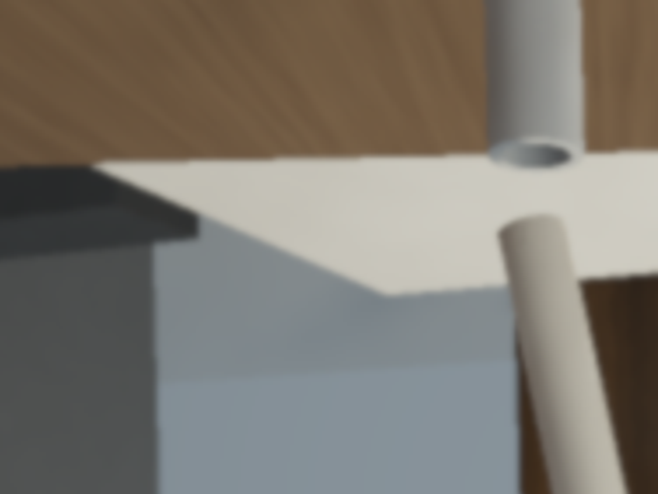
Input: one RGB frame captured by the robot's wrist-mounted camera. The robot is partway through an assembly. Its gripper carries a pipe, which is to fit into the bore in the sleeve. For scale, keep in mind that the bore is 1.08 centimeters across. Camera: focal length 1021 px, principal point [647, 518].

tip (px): [530, 228]
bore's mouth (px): [536, 156]
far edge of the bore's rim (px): [536, 168]
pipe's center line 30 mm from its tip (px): [573, 423]
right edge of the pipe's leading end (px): [564, 222]
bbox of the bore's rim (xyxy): [500, 143, 571, 168]
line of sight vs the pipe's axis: 69°
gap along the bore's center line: 11.2 mm
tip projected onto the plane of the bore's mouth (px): [528, 153]
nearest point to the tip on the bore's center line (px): [538, 230]
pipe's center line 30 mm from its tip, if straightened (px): [536, 429]
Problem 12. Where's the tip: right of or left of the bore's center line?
left
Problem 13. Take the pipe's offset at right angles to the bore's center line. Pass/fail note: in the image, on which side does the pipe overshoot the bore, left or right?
Left
